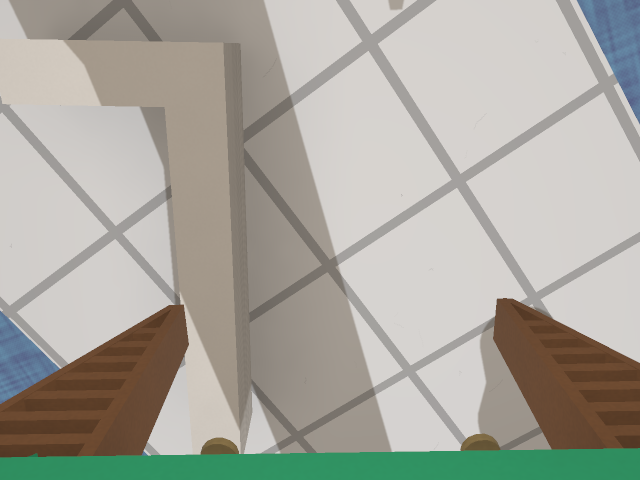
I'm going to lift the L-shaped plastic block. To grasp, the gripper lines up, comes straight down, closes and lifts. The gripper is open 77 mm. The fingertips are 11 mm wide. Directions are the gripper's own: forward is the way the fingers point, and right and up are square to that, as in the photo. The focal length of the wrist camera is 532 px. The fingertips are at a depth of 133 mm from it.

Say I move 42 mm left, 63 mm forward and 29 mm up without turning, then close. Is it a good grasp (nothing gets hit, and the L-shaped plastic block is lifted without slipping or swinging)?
Yes

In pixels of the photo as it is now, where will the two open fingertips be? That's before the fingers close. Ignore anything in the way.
(100, 164) and (323, 158)
